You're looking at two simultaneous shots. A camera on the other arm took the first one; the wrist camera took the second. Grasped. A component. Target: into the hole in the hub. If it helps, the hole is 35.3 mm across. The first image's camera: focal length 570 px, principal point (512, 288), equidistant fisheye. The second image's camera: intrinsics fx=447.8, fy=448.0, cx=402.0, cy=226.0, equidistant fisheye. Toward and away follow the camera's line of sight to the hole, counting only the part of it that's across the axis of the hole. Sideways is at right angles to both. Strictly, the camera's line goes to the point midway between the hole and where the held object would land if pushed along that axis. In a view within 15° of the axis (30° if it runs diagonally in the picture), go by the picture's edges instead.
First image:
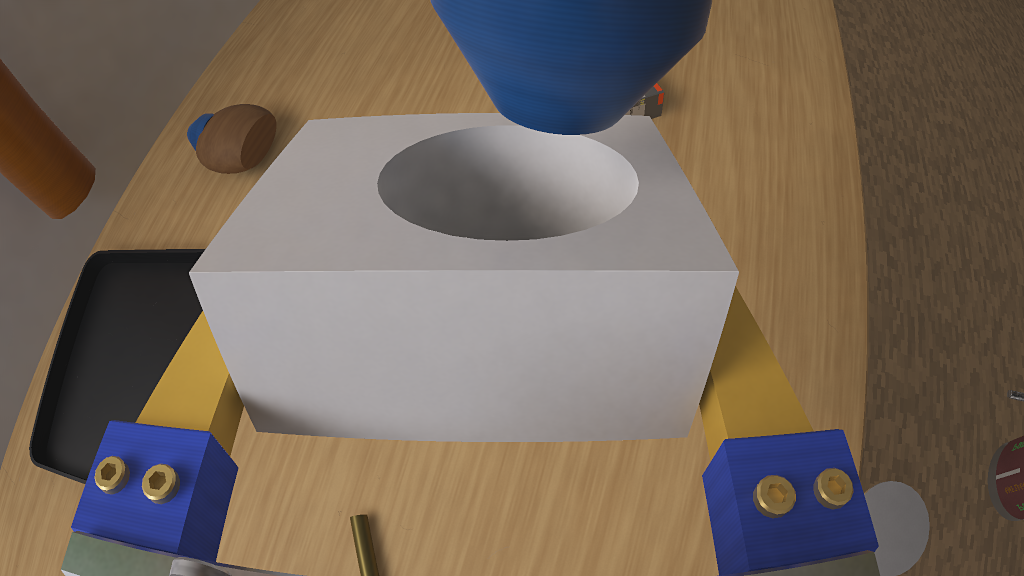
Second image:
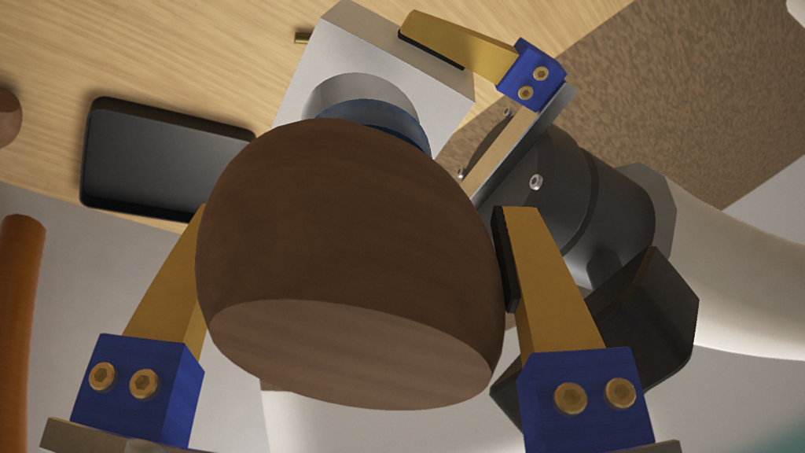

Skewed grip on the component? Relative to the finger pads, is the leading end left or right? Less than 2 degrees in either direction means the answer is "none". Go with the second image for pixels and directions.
left
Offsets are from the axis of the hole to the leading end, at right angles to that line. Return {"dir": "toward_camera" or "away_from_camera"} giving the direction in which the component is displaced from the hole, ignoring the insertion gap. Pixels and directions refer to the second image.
{"dir": "toward_camera"}
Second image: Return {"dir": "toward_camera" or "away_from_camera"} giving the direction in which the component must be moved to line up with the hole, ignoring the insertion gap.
{"dir": "away_from_camera"}
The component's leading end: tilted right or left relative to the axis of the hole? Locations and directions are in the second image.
left
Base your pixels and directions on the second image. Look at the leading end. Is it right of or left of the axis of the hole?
right
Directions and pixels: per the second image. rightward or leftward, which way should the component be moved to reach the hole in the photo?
leftward
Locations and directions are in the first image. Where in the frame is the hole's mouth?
(507, 171)
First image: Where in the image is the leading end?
(557, 102)
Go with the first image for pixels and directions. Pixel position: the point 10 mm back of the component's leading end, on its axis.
(566, 29)
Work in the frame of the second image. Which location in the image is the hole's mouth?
(359, 129)
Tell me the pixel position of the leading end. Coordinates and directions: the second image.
(365, 131)
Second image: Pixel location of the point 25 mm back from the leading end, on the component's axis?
(363, 187)
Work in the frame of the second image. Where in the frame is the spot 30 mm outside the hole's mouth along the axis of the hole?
(334, 189)
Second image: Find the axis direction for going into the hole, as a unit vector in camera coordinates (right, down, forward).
[0.11, -0.64, 0.76]
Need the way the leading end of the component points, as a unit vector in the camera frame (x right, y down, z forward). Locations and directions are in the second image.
[-0.05, -0.66, 0.75]
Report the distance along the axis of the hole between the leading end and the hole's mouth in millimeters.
10.2 mm
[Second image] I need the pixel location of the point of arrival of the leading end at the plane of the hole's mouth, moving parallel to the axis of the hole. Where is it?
(372, 114)
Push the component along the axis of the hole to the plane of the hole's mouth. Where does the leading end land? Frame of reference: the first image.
(555, 174)
